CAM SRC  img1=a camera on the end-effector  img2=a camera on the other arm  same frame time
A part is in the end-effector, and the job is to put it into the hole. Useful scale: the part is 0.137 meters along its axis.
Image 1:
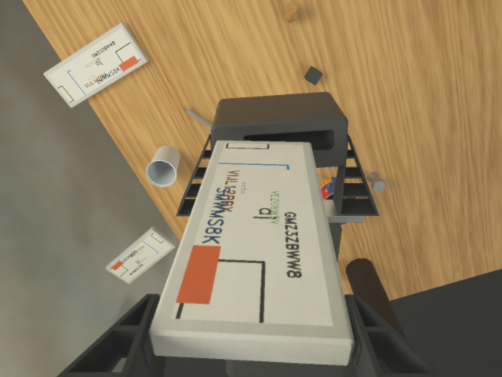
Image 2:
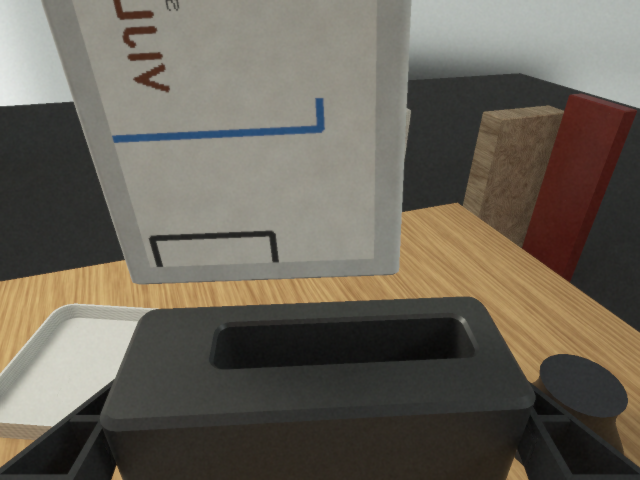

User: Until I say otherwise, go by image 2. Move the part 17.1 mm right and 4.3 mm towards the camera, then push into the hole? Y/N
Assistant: No. Swing the part's rear end 3° right, pivoting on its tip. Roll it 4° counterclockwise, as seen from its rear end. Then make that move, and push it straight in.
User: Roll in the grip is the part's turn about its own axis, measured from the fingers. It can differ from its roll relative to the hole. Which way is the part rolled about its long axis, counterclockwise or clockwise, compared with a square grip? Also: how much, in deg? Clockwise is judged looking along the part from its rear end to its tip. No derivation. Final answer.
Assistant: 0°
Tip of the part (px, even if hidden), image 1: (263, 149)
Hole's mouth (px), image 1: (289, 143)
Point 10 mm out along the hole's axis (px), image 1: (290, 149)
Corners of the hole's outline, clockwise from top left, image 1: (242, 136), (335, 130), (334, 149), (244, 155)
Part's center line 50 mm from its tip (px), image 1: (260, 190)
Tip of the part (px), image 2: (266, 268)
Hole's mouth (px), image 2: (344, 339)
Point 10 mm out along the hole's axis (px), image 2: (345, 305)
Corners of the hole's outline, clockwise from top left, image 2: (218, 324), (459, 314), (479, 354), (211, 367)
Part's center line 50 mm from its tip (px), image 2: (232, 15)
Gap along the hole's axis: 17.5 mm
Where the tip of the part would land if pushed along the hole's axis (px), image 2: (271, 328)
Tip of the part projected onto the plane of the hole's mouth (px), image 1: (262, 137)
